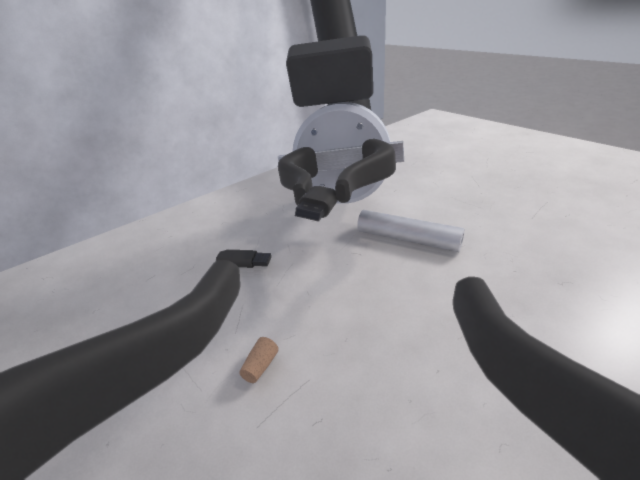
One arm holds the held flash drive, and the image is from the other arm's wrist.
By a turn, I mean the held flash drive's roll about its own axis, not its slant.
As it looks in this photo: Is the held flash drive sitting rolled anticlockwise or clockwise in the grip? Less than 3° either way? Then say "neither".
Clockwise
